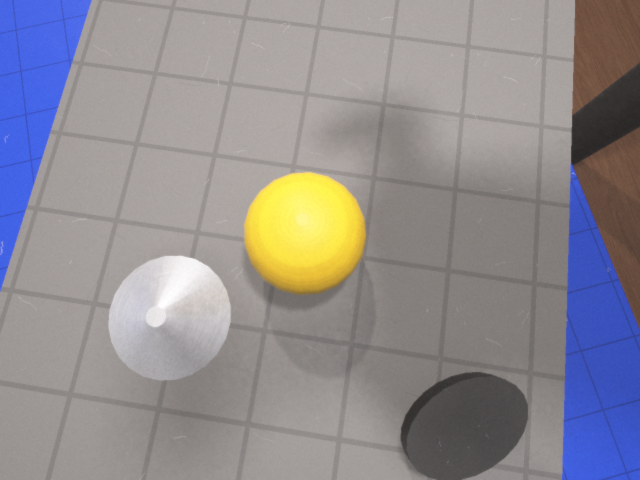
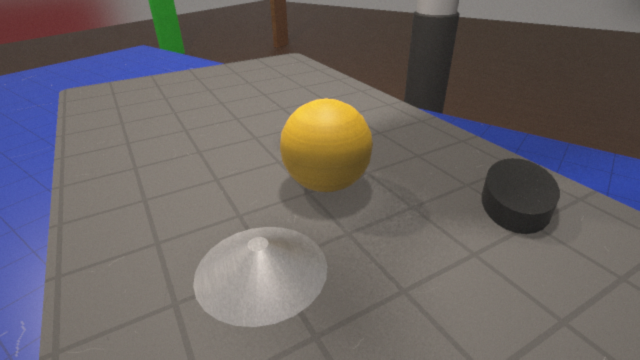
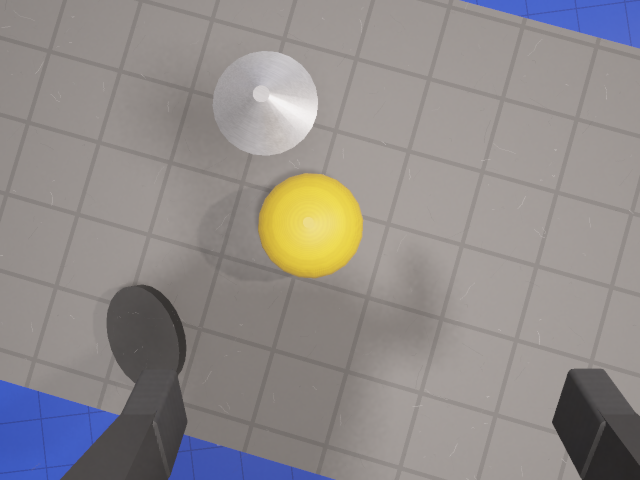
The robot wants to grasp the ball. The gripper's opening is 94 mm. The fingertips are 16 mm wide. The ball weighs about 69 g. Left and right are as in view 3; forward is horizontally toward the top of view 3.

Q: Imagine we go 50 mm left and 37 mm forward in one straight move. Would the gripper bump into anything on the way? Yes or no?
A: No
